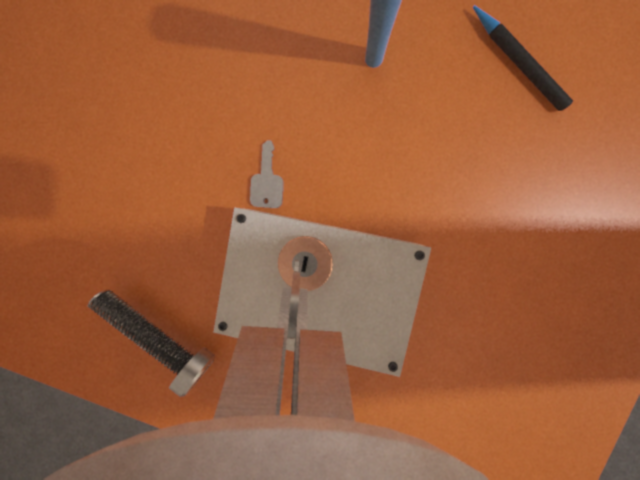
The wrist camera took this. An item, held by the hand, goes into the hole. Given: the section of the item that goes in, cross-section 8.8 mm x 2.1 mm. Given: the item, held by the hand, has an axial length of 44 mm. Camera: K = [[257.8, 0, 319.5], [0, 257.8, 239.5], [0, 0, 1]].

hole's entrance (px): x=304, y=264
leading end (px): x=296, y=262
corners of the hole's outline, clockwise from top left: x=303, y=255, x=308, y=256, x=305, y=272, x=300, y=271
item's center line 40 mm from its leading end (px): x=292, y=315
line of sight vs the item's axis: 32°
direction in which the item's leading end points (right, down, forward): [-0.04, -0.45, 0.89]

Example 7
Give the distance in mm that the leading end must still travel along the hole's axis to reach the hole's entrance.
Hard to tell from nearly end-on: probably 0 to 14 mm. A side view would help.
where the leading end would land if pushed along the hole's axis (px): x=299, y=259

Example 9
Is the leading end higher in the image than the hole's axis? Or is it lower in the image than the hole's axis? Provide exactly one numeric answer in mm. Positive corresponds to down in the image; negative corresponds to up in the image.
-2.6

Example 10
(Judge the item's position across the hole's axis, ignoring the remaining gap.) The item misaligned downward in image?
No

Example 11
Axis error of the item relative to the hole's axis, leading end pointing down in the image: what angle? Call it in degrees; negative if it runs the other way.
-22

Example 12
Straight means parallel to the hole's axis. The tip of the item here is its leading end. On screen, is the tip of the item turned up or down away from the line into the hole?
up
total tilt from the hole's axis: 23°
